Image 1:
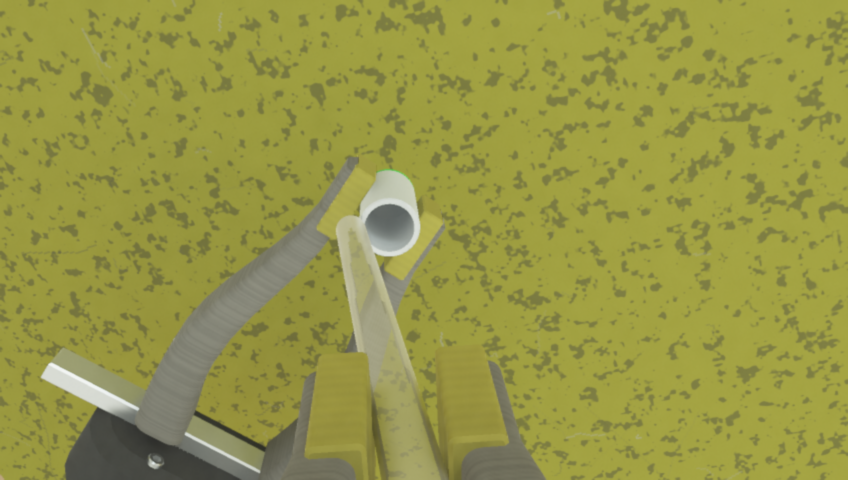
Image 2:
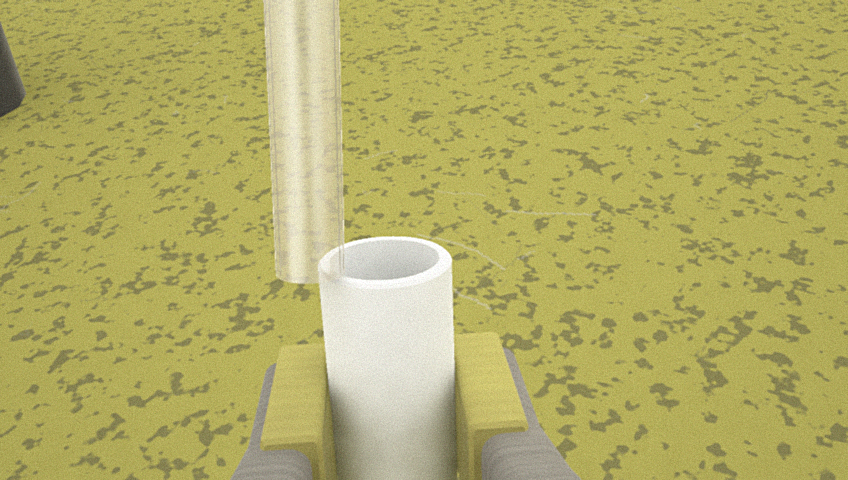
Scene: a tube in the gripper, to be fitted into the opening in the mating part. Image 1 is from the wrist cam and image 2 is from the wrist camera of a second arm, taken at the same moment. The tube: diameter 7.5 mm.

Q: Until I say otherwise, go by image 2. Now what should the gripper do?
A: Swing the tube's back end 3° left and 6° closer to the camera, pivoting on its tip. Move the tube 8.5 mm right and 5.1 mm farther from the camera. Then push it straight in.
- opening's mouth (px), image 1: (389,228)
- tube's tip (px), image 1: (350,229)
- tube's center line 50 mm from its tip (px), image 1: (366,292)
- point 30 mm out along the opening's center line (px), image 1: (391,268)
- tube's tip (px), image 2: (310,273)
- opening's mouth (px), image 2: (384,258)
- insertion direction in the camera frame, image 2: [0.04, 0.94, 0.35]
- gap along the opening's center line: 1.0 mm
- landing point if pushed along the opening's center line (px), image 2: (311,281)
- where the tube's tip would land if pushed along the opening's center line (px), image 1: (350,228)
